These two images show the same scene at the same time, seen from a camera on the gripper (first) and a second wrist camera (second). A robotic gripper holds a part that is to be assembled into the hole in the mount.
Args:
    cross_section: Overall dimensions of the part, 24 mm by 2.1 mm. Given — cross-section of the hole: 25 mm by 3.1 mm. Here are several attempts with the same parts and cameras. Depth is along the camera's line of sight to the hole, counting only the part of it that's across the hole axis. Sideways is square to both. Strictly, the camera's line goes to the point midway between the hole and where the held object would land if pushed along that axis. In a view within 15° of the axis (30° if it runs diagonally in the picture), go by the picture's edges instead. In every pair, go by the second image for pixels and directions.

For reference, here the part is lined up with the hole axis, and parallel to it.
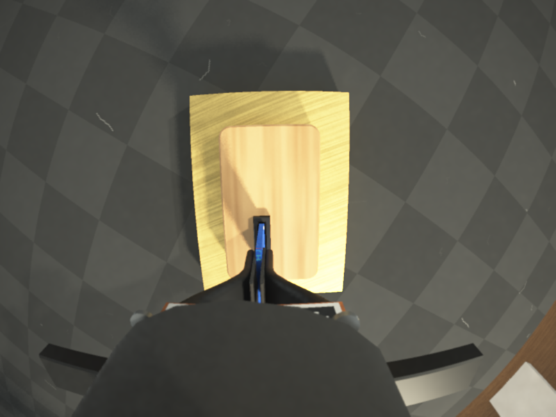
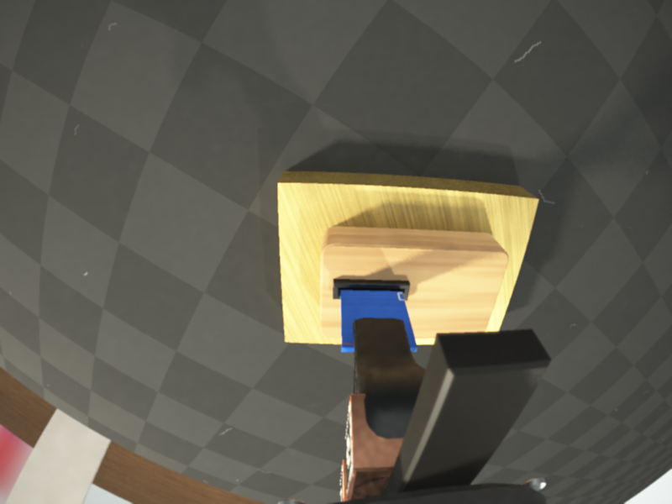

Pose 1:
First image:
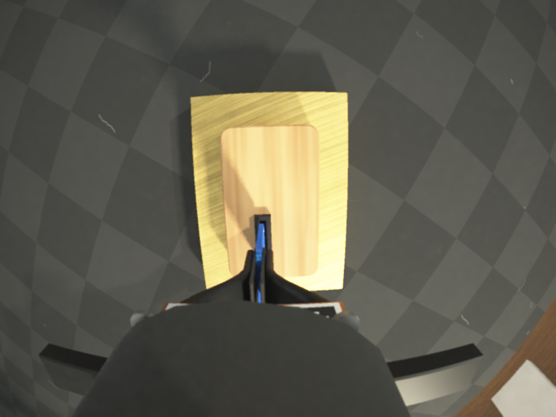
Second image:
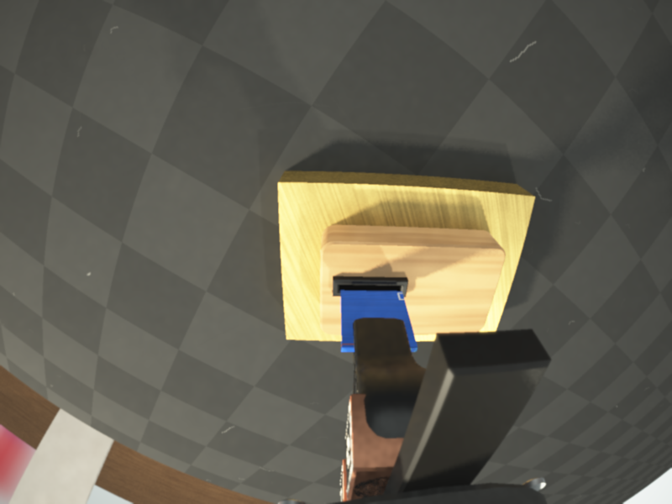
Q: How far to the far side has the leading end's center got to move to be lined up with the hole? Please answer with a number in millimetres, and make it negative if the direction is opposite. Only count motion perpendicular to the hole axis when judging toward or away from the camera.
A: +0.3
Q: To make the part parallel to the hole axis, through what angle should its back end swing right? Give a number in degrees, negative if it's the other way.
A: 0.0
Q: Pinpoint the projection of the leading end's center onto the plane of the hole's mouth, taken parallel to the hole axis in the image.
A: [370, 288]
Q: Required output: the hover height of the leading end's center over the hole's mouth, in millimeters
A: 3.0 mm

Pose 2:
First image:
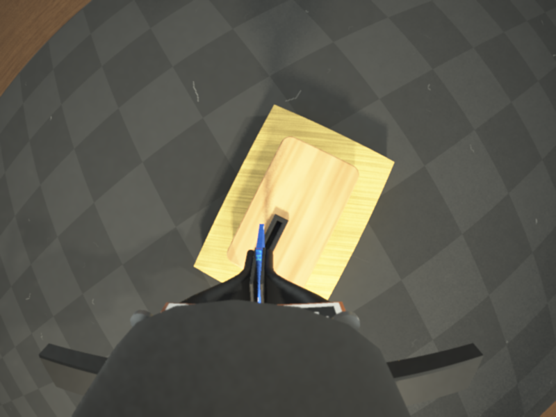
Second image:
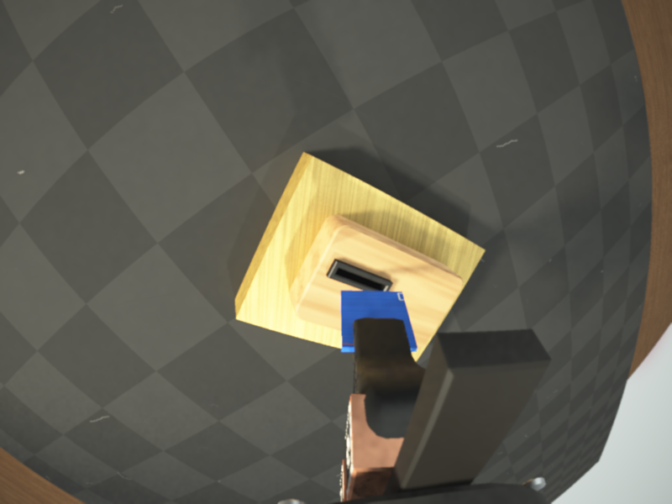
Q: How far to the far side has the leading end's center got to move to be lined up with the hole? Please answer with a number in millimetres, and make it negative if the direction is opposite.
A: +2.0
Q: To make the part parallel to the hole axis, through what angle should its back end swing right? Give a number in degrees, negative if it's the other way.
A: +16.5
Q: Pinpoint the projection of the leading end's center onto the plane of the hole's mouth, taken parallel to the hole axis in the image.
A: [359, 278]
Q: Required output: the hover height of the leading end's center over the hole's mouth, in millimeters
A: 13.3 mm
